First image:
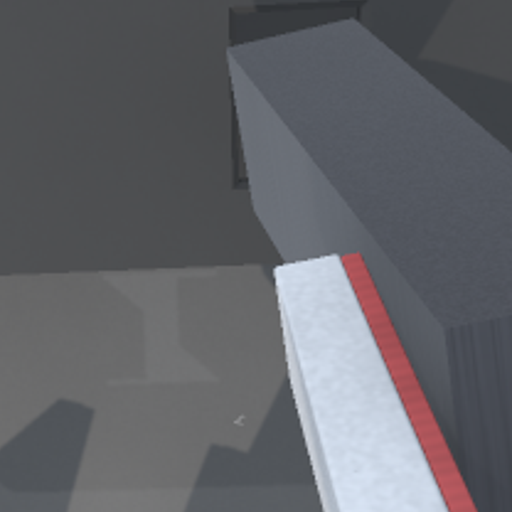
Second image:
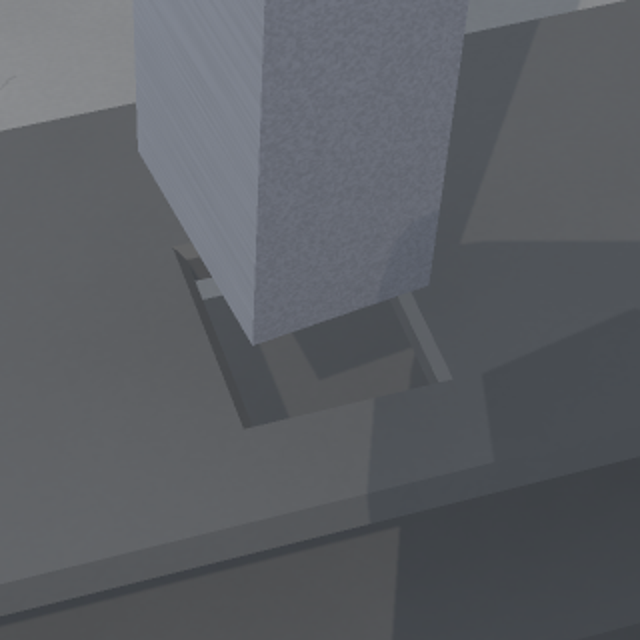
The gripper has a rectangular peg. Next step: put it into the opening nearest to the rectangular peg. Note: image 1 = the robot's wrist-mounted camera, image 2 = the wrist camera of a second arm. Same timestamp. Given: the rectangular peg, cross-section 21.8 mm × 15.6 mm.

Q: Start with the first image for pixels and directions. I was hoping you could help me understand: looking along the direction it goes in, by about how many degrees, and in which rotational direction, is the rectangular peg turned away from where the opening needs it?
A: 10° counterclockwise
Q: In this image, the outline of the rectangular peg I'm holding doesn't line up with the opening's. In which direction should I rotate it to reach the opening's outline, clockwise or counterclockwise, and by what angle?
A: Clockwise, 10°.
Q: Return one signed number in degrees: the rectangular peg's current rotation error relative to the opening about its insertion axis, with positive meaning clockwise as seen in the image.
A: -10
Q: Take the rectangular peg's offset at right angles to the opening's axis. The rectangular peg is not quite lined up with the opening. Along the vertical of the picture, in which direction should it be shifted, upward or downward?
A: Upward
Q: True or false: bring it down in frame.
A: False
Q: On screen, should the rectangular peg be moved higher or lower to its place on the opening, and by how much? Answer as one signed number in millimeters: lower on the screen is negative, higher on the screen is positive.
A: +1.4 mm
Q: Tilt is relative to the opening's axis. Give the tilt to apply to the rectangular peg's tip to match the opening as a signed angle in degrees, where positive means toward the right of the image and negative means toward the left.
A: +4°
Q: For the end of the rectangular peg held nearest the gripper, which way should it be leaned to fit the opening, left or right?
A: left
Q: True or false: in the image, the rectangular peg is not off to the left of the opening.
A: False
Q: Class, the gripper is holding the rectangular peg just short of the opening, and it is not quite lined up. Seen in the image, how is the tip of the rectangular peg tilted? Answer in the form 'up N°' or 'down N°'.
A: up 11°
